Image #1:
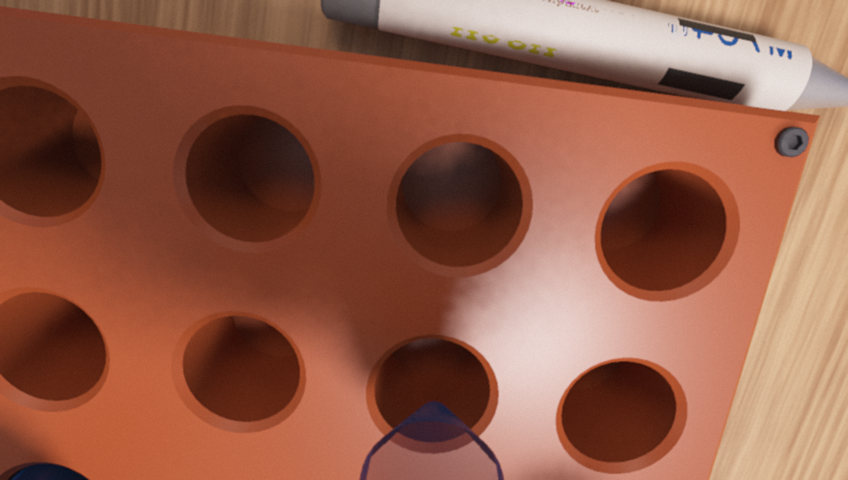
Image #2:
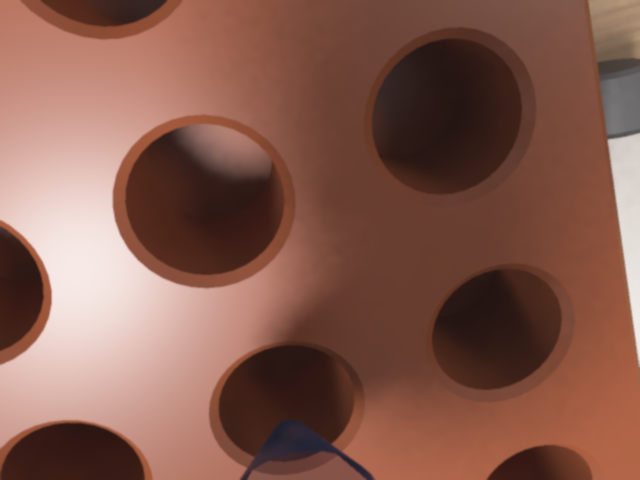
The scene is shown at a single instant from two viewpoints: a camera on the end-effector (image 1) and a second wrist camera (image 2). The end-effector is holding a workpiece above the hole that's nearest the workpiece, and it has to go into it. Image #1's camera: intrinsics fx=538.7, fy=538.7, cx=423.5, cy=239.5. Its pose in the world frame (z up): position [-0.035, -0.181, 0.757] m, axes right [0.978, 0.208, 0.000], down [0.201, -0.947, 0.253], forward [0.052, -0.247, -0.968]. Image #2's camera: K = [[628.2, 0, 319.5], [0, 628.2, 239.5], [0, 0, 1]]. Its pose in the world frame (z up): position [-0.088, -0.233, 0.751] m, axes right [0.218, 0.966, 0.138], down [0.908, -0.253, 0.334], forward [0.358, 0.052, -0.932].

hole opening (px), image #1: [432, 396]
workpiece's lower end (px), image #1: [434, 414]
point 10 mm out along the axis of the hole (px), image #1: [433, 423]
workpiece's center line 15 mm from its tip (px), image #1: [432, 461]
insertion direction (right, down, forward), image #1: [0.00, -0.25, 0.97]
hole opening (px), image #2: [288, 410]
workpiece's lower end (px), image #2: [289, 434]
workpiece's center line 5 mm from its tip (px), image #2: [292, 452]
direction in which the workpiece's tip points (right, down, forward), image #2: [-0.14, -0.29, 0.95]
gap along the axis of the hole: 6.2 mm
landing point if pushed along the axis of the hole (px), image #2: [286, 413]
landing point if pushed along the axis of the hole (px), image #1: [433, 398]
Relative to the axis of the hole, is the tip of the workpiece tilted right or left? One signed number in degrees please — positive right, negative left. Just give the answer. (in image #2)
-1
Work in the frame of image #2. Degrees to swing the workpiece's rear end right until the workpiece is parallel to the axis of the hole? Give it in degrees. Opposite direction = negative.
-1
